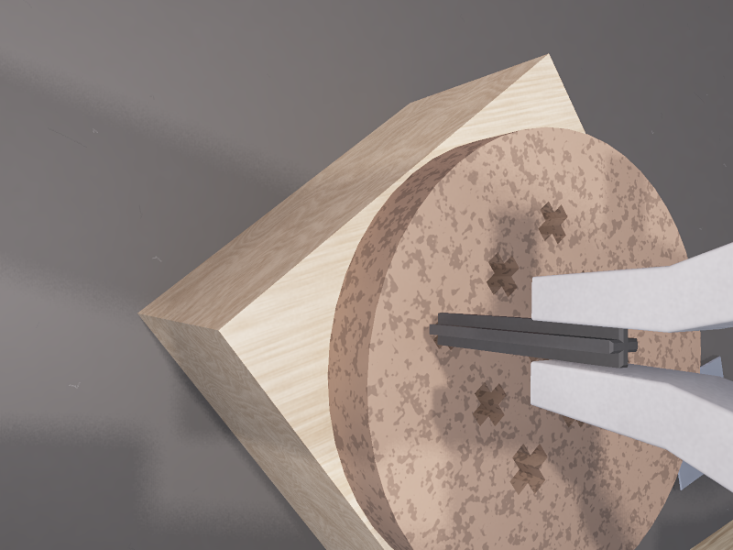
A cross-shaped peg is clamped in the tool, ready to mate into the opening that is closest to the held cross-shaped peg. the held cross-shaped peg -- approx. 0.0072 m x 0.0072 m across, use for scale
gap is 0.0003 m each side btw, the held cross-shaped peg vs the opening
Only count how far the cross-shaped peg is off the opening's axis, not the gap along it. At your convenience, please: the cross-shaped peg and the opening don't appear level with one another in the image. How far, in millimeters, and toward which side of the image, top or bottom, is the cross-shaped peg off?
Toward the top, 1 mm
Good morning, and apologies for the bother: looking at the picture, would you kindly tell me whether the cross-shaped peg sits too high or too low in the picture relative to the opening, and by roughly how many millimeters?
Too high, by 1 mm
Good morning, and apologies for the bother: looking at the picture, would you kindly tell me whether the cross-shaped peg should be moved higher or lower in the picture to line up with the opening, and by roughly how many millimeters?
Lower, by 1 mm
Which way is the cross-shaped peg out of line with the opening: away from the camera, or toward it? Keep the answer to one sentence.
It is out of line toward the camera.
